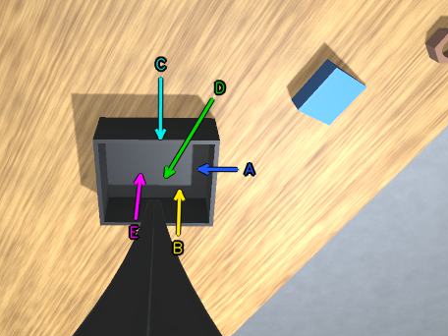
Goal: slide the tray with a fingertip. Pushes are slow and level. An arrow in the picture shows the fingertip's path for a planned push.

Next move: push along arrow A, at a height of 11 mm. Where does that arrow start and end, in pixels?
From [236, 169] to [199, 169]

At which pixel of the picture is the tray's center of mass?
[157, 168]

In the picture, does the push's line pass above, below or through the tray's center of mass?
Through it

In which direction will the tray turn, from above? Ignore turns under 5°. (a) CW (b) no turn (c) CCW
b
